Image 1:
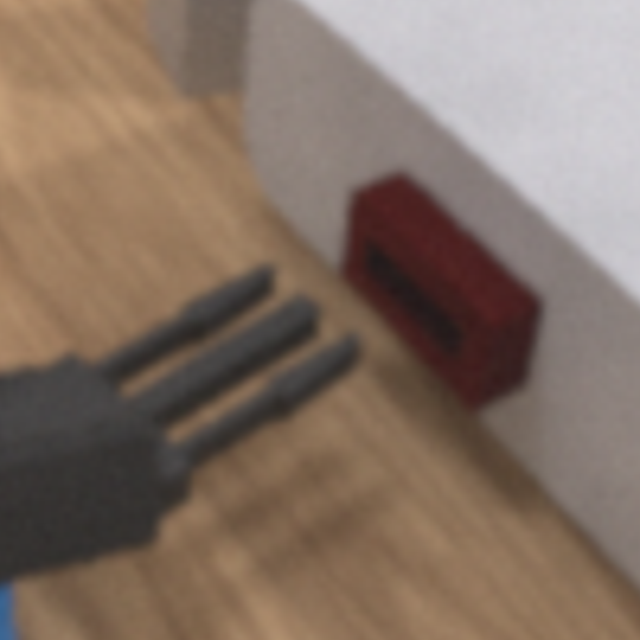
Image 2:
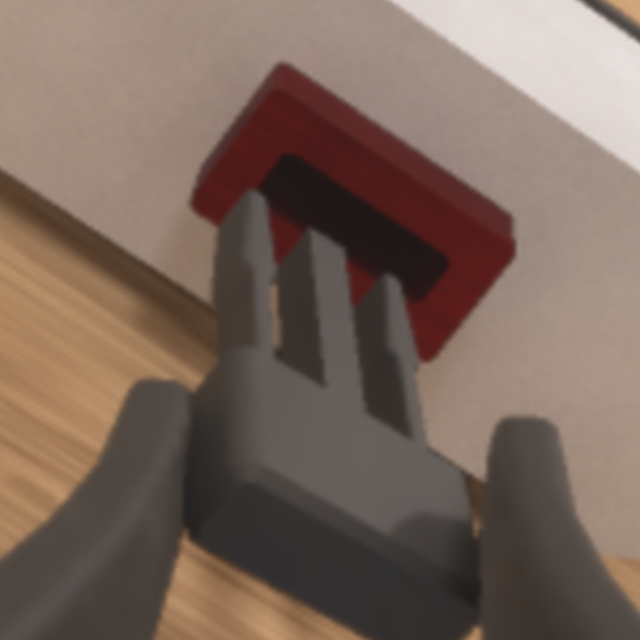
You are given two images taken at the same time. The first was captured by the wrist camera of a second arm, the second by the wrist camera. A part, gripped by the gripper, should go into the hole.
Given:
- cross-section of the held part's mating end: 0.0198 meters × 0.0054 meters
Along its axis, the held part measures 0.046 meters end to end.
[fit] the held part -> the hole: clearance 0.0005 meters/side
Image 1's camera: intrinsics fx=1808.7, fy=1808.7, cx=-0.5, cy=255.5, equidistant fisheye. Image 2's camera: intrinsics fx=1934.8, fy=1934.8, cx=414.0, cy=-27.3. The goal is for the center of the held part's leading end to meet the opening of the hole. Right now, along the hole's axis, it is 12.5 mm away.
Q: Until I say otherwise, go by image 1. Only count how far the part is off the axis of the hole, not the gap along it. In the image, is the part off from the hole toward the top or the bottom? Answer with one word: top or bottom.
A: top

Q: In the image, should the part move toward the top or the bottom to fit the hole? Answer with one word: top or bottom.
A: bottom

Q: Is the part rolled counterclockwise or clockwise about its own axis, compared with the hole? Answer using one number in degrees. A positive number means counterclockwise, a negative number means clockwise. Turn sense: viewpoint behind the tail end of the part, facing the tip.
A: -2

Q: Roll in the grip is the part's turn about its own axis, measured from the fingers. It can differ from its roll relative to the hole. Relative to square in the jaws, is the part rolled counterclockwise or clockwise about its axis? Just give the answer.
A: Clockwise

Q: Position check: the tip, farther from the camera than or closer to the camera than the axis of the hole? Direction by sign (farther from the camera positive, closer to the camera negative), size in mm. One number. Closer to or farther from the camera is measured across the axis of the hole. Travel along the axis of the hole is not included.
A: 2.9

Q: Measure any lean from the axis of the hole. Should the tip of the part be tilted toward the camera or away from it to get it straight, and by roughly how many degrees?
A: Toward the camera, 4°

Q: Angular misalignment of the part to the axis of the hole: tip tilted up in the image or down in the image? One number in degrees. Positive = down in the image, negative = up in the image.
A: -8
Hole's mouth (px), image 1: [411, 299]
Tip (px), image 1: [312, 313]
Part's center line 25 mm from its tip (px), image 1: [160, 406]
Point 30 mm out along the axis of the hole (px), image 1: [213, 383]
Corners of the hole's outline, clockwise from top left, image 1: [367, 234], [464, 330], [457, 367], [362, 270]
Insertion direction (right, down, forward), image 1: [0.89, -0.33, 0.32]
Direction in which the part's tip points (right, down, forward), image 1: [0.81, -0.43, 0.40]
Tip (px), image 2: [309, 256]
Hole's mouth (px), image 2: [353, 228]
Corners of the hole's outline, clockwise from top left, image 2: [286, 147], [455, 260], [418, 307], [250, 196]
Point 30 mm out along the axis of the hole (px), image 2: [340, 365]
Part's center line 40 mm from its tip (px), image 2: [335, 525]
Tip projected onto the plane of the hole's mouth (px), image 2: [316, 206]
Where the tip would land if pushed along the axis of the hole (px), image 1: [391, 280]
